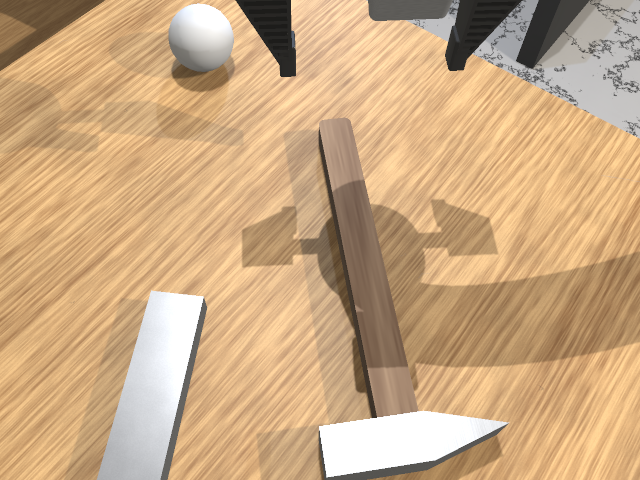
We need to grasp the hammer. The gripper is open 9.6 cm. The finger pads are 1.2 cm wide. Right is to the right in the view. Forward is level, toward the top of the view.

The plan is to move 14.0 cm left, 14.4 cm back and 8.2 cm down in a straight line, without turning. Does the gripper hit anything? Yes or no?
No
